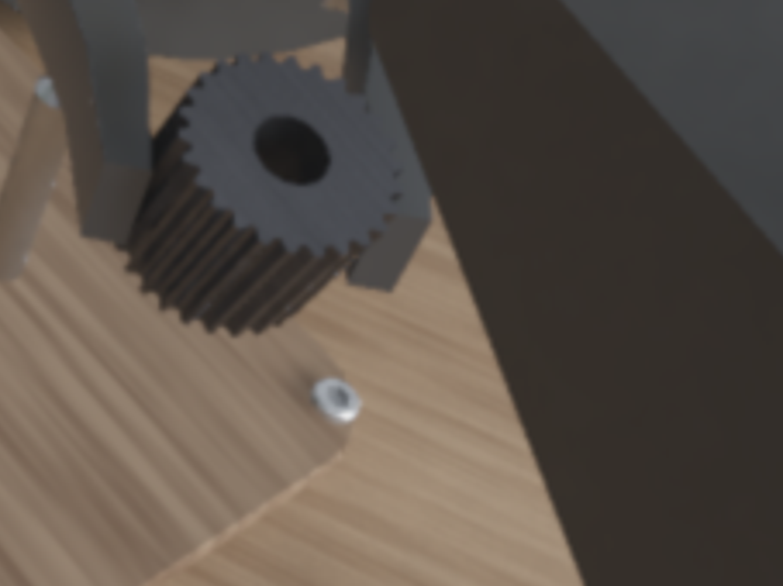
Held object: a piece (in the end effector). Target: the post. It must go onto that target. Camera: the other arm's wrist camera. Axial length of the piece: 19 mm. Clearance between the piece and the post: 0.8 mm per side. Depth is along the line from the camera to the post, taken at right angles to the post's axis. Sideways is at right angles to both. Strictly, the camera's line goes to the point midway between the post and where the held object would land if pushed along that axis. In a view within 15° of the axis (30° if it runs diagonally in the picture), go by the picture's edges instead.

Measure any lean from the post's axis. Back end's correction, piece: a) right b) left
b
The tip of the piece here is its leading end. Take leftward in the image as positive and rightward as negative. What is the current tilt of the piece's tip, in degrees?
8.1°
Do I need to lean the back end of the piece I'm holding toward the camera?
No.
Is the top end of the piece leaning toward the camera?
Yes
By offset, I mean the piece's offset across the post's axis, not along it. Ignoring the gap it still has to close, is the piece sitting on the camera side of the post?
Yes
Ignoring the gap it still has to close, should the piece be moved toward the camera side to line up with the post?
No
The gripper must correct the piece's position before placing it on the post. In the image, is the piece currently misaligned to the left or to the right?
To the right
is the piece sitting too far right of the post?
yes
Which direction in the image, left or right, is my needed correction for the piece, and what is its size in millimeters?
Left, 20 mm
